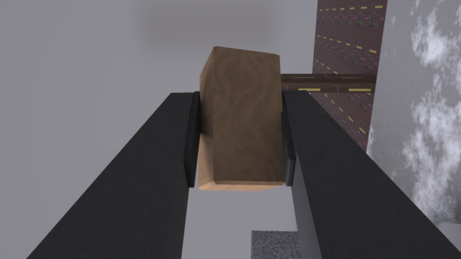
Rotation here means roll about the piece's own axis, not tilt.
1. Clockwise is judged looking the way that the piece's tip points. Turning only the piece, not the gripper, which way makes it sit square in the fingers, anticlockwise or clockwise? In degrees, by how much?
anticlockwise, 18°
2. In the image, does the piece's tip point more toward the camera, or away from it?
away
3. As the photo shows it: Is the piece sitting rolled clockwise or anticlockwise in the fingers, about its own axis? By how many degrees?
clockwise, 18°
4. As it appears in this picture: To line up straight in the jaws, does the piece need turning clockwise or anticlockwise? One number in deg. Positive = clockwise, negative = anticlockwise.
-18
